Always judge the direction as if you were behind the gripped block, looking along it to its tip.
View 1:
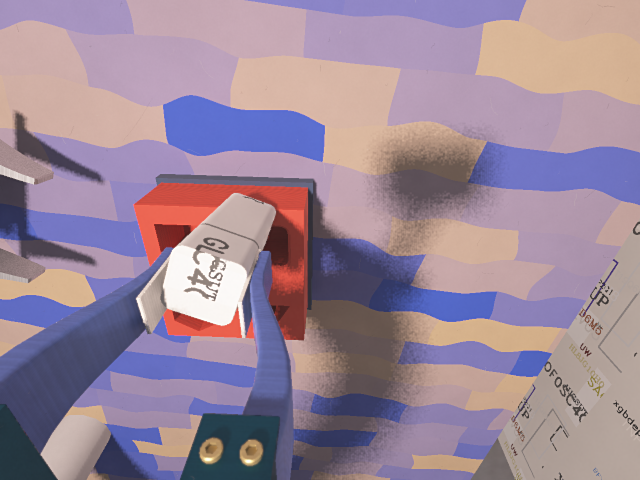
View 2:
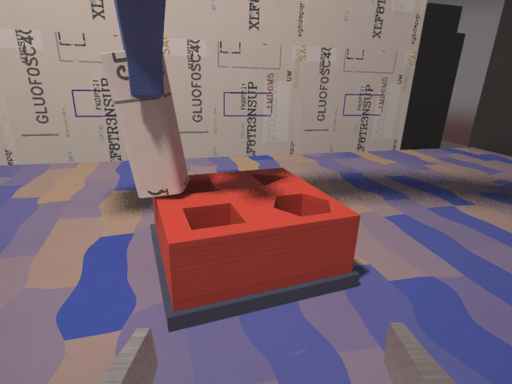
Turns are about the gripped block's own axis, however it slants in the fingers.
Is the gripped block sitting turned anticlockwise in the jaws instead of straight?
no
